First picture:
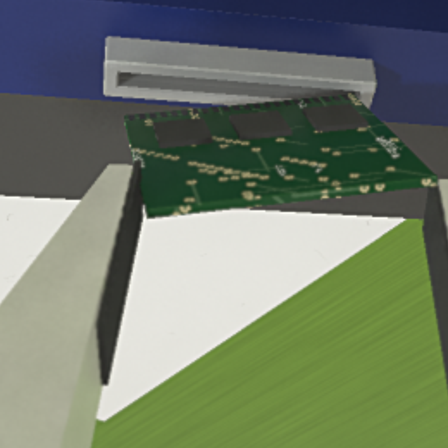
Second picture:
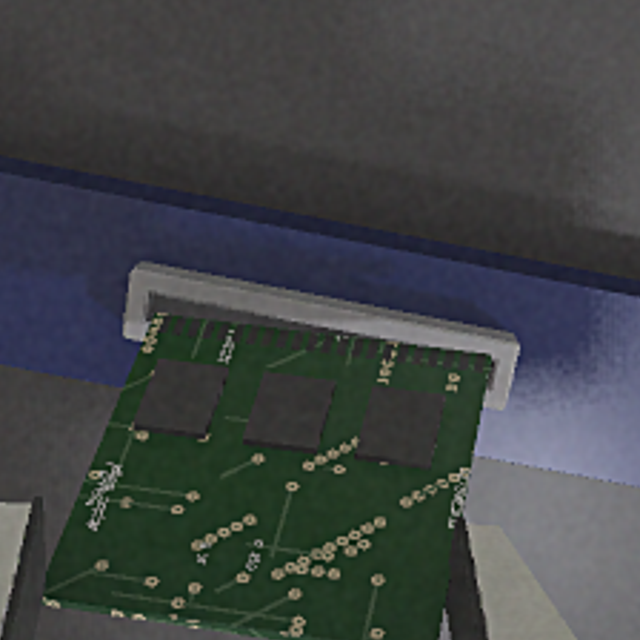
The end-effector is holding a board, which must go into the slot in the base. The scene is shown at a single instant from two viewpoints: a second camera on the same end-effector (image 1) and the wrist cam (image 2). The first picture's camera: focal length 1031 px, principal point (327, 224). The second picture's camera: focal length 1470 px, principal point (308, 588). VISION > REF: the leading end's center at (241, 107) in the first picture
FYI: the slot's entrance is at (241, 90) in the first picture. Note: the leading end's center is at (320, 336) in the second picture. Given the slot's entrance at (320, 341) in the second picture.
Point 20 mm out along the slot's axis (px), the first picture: (245, 166)
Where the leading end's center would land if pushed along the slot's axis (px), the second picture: (321, 331)
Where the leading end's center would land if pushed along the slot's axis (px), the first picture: (240, 95)
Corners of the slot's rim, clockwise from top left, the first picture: (119, 73), (360, 93), (356, 106), (118, 87)
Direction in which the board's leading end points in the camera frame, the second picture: [0.20, -0.75, 0.63]
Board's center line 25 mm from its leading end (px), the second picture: (280, 469)

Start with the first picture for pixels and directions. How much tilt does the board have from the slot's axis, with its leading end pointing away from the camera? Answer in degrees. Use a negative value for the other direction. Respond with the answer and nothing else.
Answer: 29.1
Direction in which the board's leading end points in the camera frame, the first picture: [-0.24, -0.37, 0.90]

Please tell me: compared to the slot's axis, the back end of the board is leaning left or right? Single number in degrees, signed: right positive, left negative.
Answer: 8.8

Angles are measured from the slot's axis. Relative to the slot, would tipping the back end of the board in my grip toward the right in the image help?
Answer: No
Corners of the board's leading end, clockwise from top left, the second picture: (157, 312), (489, 352), (488, 362), (158, 321)
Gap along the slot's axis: 3.6 mm

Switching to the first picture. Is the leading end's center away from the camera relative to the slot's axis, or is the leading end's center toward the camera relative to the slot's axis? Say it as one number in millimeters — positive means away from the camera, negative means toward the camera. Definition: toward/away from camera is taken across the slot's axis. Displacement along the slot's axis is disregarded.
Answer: 1.3

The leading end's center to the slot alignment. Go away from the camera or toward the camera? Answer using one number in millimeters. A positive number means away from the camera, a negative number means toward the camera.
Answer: -1.3
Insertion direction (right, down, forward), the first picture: [-0.08, -0.78, 0.61]

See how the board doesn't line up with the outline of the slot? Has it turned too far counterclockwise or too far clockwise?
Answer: counterclockwise

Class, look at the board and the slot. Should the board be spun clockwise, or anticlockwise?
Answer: clockwise
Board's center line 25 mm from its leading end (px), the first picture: (265, 146)

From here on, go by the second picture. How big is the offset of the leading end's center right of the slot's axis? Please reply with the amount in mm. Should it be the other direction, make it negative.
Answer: 0.2
